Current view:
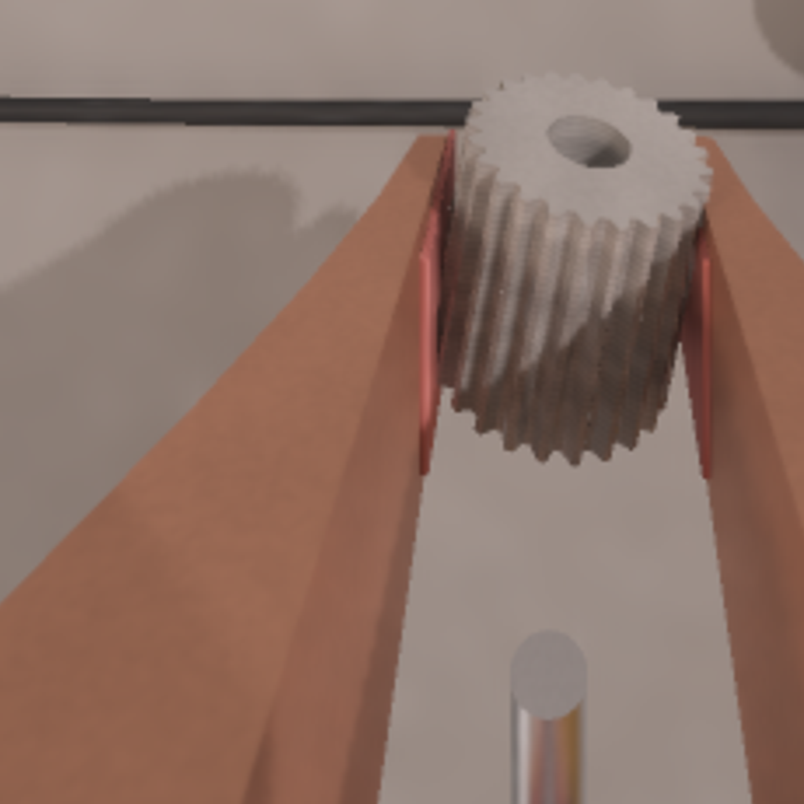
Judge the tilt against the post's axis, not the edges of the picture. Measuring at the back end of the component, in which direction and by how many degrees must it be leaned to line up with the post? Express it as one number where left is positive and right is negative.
+11°

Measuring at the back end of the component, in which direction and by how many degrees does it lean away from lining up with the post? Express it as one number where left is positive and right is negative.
-11°
